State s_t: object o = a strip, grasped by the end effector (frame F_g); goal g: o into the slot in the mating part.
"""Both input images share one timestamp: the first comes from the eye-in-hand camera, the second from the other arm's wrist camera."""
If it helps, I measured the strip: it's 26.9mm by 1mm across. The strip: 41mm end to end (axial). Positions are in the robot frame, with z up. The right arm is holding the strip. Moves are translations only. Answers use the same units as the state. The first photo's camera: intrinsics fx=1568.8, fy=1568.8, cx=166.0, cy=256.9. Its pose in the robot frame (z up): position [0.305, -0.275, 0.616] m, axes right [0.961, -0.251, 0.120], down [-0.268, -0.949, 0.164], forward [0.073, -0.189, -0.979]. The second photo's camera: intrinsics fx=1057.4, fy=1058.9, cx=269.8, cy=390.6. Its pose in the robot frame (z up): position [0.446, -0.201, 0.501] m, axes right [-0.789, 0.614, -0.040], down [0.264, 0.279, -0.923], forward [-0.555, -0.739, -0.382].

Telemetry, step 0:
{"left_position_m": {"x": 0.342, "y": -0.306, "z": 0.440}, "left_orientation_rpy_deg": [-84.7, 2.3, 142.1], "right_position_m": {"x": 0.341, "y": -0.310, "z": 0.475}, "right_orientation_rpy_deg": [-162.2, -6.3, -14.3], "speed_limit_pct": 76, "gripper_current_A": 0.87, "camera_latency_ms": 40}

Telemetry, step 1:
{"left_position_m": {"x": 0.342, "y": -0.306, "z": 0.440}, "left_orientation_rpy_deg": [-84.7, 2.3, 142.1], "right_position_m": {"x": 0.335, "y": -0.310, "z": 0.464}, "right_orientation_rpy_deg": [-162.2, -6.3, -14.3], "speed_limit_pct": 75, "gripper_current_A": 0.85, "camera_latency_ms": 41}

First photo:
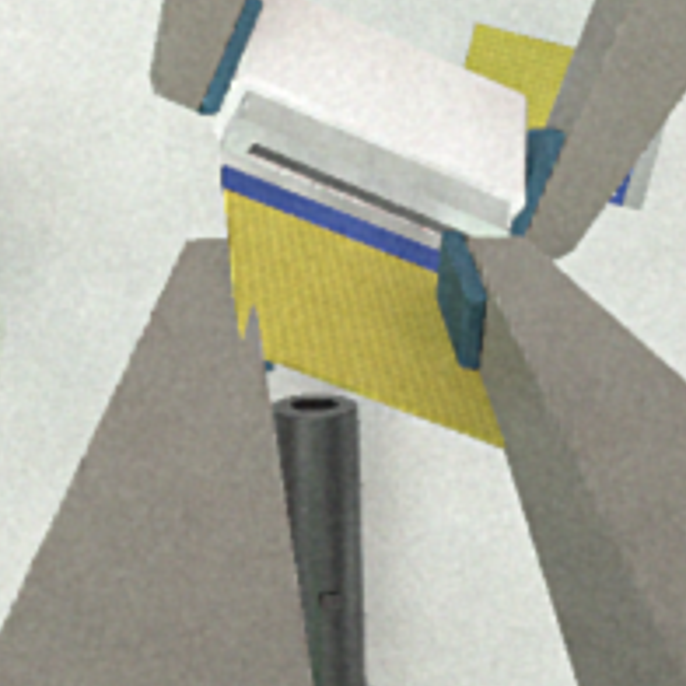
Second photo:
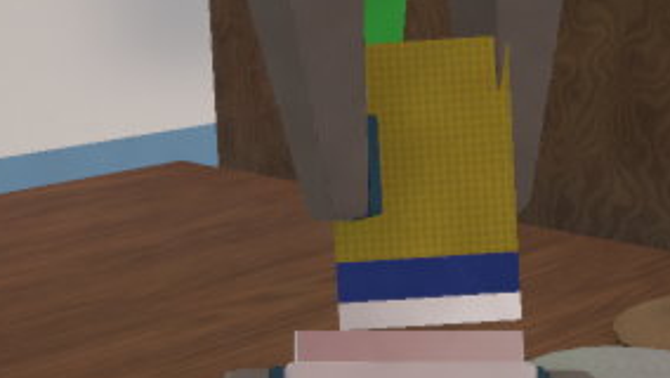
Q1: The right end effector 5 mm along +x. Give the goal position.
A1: {"x": 0.340, "y": -0.310, "z": 0.464}
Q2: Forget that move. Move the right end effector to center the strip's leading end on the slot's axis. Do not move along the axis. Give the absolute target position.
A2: {"x": 0.338, "y": -0.312, "z": 0.464}
